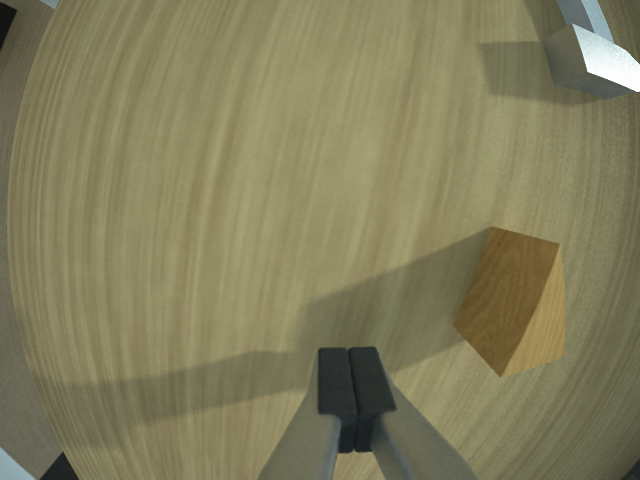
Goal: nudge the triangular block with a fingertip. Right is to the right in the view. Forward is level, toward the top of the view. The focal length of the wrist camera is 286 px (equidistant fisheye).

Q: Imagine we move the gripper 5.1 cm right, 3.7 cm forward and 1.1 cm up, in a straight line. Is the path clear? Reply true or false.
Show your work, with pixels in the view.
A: Path of the gripper's tip: (346, 367) to (502, 278)
Height above the table: 1.5 cm to 2.6 cm
After 4.7 cm, a finger hits the triangular block at (521, 339).
Answer: false
